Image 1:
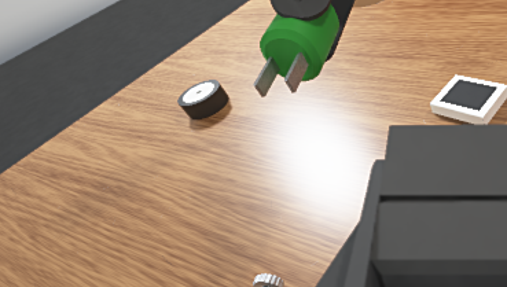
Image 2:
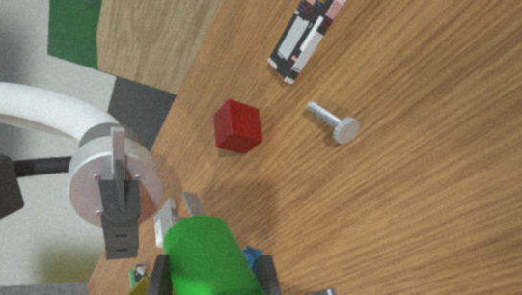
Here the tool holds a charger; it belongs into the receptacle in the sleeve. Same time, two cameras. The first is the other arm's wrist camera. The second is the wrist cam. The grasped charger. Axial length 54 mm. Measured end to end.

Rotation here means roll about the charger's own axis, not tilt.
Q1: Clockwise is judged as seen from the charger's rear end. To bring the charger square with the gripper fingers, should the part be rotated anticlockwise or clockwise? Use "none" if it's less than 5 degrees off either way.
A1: anticlockwise
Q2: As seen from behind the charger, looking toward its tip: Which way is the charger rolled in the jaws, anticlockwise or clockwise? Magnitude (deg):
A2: clockwise, 23 degrees
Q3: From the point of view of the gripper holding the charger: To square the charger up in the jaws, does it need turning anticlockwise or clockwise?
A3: anticlockwise
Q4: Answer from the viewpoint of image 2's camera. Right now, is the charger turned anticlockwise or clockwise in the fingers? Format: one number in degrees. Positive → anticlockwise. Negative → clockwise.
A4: -23
